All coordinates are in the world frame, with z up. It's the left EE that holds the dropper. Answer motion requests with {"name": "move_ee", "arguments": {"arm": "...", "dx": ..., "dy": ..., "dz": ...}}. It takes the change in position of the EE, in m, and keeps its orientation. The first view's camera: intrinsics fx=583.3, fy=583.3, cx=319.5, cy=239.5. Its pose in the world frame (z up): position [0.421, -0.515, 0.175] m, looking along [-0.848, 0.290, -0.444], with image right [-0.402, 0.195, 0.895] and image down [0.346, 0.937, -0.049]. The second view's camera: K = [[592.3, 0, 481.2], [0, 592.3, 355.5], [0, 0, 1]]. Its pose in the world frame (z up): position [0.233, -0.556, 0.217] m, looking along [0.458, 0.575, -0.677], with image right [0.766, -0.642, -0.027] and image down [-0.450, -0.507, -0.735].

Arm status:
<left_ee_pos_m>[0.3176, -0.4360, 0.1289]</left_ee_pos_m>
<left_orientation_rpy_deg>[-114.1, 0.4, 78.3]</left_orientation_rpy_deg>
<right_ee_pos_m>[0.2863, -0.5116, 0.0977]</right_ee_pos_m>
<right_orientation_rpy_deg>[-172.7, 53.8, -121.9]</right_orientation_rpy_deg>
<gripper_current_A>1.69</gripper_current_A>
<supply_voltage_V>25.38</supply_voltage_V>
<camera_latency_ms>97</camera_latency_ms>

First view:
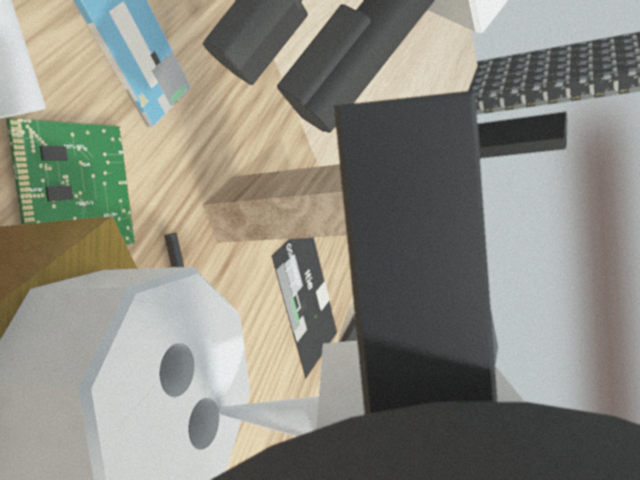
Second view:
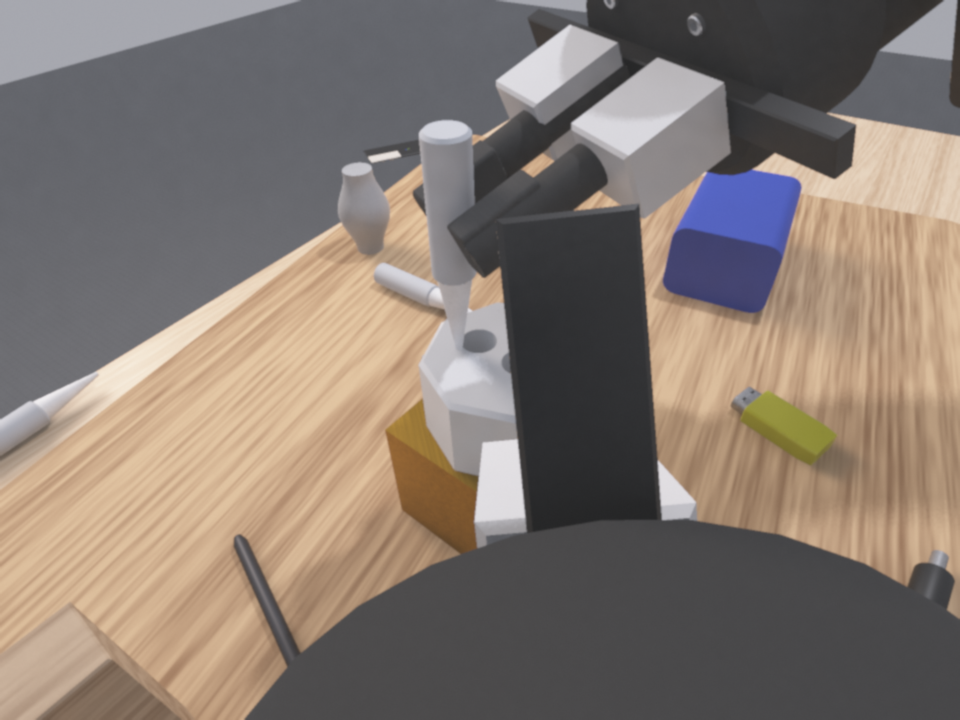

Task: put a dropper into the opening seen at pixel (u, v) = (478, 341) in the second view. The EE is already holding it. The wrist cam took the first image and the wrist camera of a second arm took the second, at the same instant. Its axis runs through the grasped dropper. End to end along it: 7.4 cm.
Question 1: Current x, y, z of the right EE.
[0.2863, -0.5116, 0.0977]
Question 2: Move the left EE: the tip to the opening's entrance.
{"name": "move_ee", "arguments": {"arm": "left", "dx": 0.0074, "dy": -0.0015, "dz": -0.0002}}
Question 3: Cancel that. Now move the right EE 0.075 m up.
{"name": "move_ee", "arguments": {"arm": "right", "dx": 0.0000, "dy": 0.0000, "dz": 0.0750}}
